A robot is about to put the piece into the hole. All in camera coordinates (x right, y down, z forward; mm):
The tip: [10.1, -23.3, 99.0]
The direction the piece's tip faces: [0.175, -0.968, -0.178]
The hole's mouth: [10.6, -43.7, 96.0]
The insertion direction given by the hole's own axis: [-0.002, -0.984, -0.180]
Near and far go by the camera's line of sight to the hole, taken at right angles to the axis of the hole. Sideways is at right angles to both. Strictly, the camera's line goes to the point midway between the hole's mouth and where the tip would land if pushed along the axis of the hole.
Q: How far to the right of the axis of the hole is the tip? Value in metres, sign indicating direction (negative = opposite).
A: -0.0004

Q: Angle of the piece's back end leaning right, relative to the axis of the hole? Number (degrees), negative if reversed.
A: -10

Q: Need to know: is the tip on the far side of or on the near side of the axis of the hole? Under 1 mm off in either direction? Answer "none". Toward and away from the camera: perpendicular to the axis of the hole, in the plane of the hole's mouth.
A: none
